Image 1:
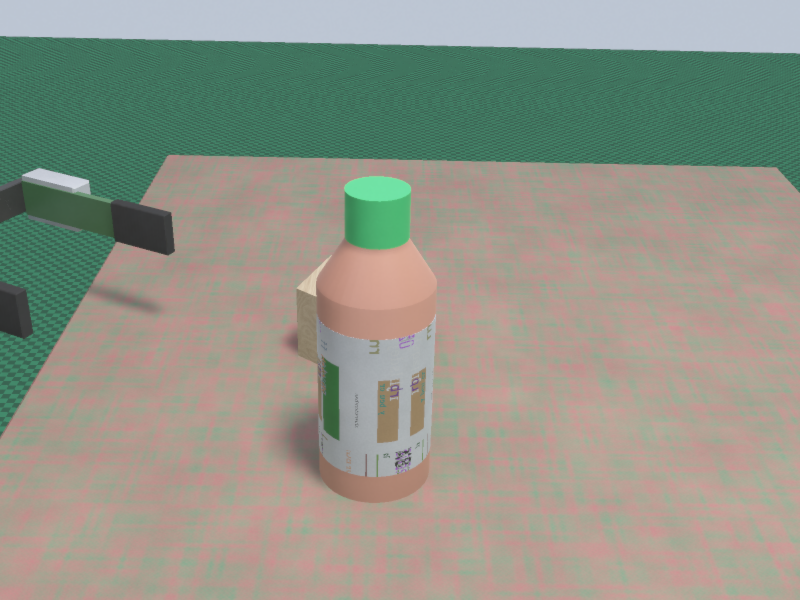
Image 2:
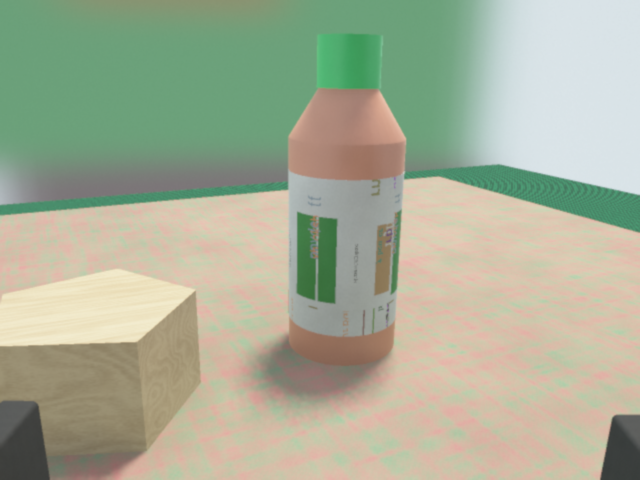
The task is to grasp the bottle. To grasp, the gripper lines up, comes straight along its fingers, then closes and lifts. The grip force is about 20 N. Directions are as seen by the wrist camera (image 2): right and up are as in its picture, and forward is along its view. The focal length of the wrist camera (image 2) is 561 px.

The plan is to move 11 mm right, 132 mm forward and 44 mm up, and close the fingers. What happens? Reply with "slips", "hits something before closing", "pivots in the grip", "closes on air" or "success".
closes on air

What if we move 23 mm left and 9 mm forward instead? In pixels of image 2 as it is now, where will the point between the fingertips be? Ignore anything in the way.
(208, 446)

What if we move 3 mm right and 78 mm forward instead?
(330, 368)

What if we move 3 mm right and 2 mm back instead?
(338, 469)

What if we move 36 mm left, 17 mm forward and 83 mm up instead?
(158, 52)

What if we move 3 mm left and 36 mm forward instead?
(311, 407)
